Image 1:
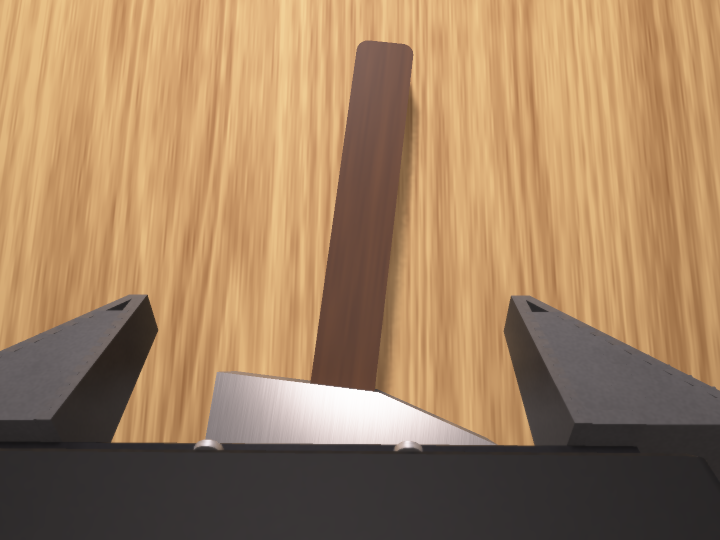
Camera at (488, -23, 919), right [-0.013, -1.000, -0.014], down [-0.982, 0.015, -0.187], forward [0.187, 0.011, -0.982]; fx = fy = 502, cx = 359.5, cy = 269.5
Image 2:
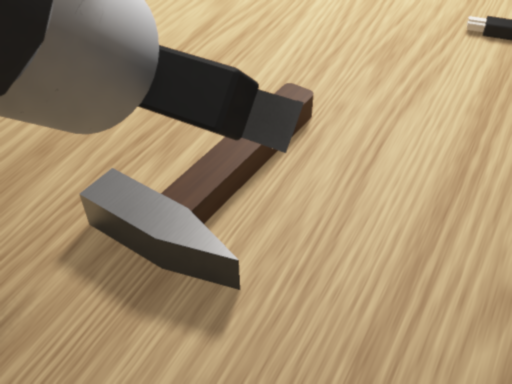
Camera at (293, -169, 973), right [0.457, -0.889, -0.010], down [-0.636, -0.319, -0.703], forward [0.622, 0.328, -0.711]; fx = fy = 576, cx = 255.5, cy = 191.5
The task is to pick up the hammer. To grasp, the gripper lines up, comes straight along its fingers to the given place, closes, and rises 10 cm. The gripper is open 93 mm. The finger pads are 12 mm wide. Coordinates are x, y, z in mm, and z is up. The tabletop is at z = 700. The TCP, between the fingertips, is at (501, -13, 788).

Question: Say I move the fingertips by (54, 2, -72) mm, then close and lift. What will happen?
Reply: It swings in the fingers, since they grip too far from its center of mass.

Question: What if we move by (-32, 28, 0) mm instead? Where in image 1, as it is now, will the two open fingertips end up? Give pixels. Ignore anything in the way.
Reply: (36, 442) and (405, 444)

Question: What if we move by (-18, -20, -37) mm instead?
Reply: (255, 377) and (540, 378)
